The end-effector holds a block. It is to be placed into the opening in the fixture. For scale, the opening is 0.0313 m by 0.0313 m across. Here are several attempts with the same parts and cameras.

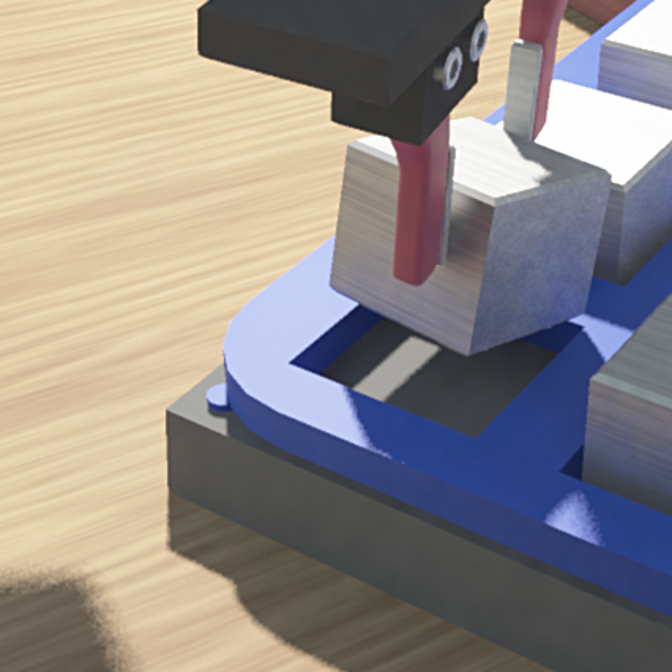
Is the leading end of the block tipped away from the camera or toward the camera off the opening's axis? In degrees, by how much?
11 degrees toward
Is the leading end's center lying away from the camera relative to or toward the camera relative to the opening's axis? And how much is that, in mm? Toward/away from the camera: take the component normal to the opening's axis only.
5 mm away
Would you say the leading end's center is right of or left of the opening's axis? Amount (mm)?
2 mm right
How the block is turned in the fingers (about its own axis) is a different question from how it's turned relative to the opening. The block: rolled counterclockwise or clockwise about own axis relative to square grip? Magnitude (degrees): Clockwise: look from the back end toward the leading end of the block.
19 degrees clockwise
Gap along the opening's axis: 4 mm

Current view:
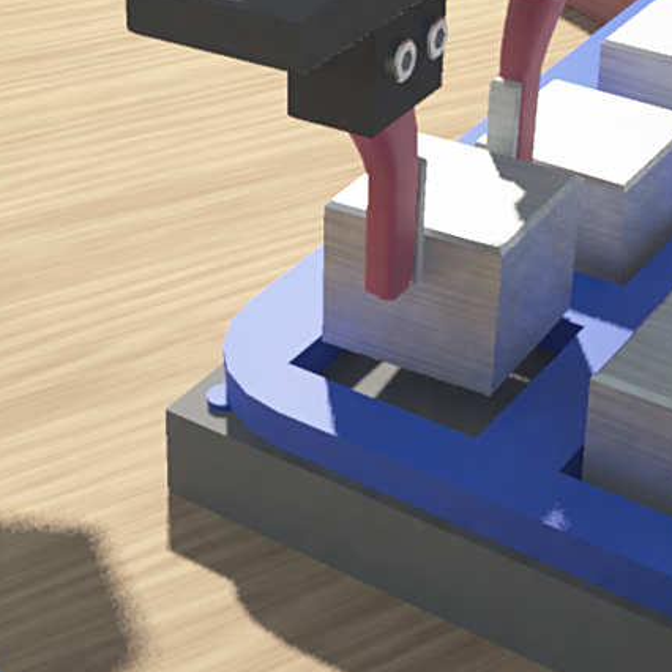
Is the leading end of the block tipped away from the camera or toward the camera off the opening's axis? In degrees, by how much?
3 degrees toward
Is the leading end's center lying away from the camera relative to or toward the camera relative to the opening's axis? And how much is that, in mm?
2 mm away
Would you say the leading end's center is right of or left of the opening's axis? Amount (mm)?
1 mm right
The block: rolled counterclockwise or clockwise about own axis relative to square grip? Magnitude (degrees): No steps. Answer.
0 degrees
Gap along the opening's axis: 1 mm

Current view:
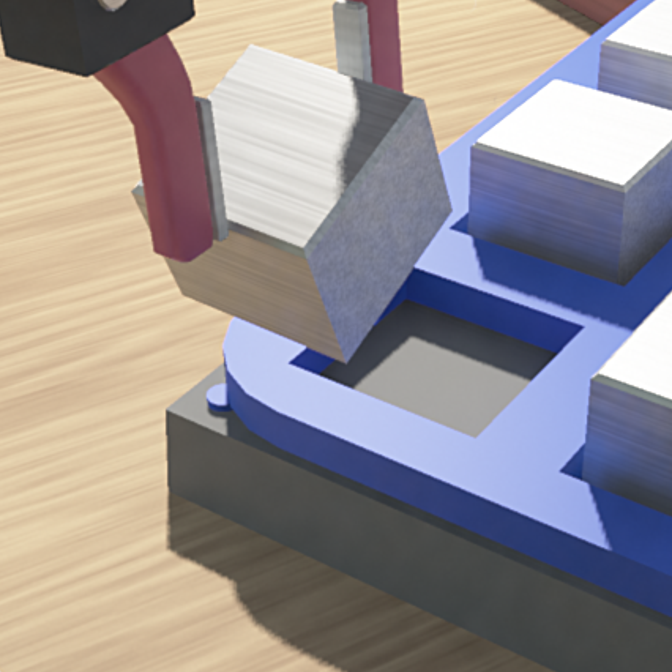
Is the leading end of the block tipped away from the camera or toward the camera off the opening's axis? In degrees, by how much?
19 degrees away
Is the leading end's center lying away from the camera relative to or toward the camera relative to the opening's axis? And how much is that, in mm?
9 mm toward
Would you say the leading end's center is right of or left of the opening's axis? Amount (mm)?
17 mm left
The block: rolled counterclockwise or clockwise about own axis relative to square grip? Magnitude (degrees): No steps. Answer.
0 degrees
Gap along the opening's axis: 21 mm

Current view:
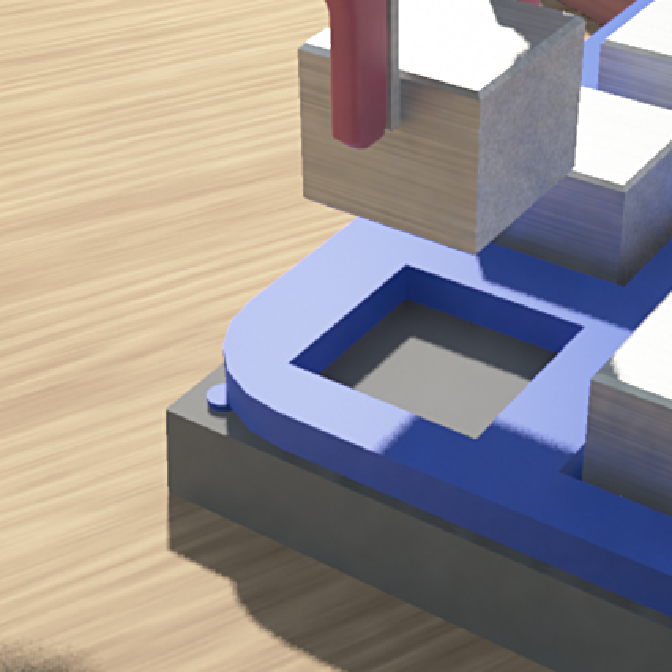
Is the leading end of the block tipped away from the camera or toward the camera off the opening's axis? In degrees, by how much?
0 degrees
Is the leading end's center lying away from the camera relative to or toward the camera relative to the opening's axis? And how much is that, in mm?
0 mm
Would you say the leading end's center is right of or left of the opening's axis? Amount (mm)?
0 mm
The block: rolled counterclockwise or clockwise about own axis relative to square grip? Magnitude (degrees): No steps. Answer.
0 degrees
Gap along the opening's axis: 26 mm

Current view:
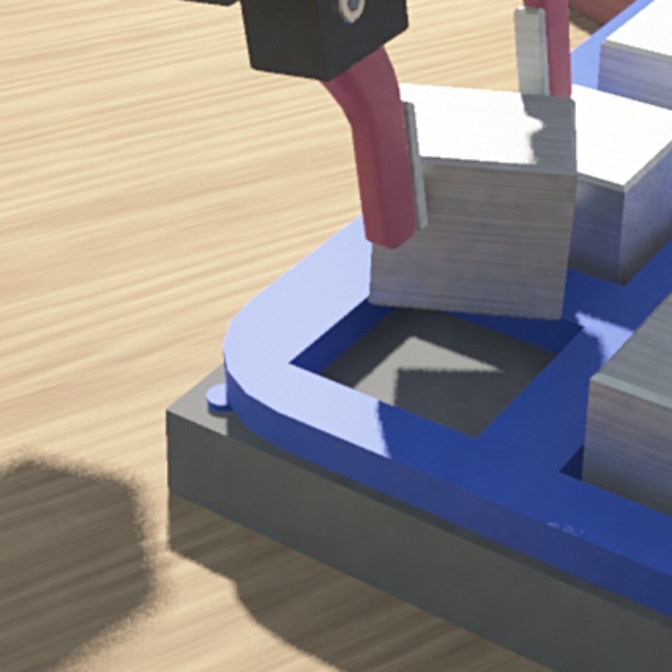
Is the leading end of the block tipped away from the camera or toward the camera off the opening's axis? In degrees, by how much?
5 degrees toward
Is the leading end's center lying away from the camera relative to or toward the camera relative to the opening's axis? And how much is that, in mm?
8 mm away
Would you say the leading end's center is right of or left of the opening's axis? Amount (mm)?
4 mm right
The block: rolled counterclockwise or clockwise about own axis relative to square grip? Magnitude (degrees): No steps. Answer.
28 degrees counterclockwise
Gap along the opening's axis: 8 mm

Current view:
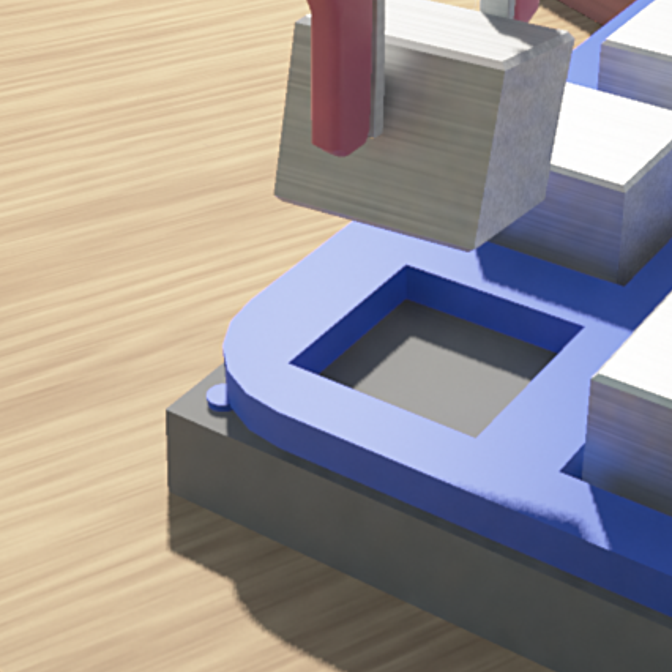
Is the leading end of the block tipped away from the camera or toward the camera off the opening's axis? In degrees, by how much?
13 degrees toward
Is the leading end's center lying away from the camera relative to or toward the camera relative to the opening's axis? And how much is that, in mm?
12 mm toward
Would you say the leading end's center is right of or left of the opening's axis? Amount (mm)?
4 mm left
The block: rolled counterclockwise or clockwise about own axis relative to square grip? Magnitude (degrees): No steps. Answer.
9 degrees counterclockwise
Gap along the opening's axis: 31 mm

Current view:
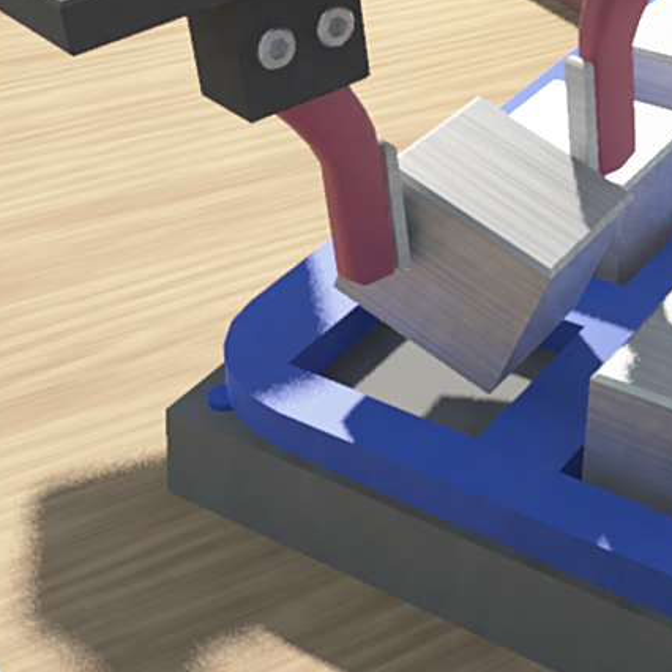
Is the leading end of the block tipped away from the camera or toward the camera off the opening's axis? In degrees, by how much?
7 degrees away
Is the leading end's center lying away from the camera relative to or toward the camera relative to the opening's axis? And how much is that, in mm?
1 mm away
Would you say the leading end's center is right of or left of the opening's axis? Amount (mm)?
2 mm right
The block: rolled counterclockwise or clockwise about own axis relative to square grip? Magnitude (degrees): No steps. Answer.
21 degrees counterclockwise
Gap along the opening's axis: 7 mm

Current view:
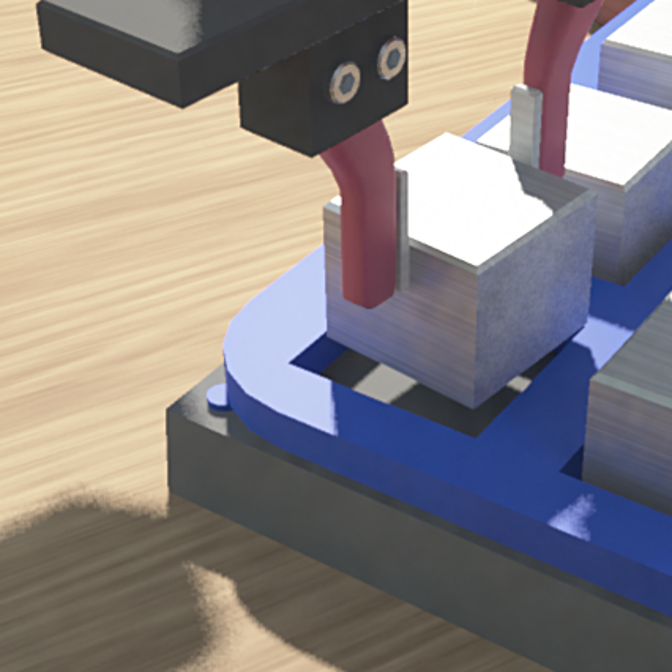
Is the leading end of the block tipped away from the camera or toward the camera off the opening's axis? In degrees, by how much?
0 degrees
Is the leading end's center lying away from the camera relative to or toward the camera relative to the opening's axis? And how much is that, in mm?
0 mm
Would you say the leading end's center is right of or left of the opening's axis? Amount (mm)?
3 mm right
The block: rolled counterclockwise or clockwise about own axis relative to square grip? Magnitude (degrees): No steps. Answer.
0 degrees
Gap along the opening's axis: 2 mm
